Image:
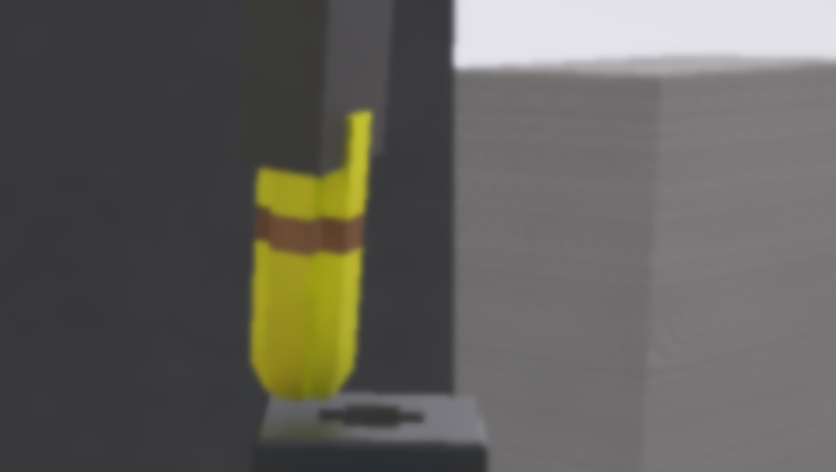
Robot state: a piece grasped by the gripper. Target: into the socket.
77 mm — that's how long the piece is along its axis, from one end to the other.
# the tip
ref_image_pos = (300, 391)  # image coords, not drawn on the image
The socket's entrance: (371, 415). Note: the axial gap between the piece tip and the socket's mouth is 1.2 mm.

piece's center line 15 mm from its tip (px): (313, 154)
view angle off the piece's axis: 73°
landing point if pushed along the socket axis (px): (300, 410)
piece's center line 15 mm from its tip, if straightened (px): (301, 151)
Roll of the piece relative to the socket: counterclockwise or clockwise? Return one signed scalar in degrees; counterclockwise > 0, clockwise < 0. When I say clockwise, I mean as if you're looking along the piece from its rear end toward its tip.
-21
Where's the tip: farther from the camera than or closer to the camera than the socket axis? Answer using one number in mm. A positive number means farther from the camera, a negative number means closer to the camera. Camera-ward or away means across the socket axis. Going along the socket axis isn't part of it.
1.3
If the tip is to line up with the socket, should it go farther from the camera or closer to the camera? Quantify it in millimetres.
1.3 mm closer
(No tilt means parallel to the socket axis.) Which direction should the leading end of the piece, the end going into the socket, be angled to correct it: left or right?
right
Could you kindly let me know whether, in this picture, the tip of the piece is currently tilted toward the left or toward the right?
The tip is tilted toward the left.
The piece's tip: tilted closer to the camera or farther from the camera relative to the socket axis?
farther
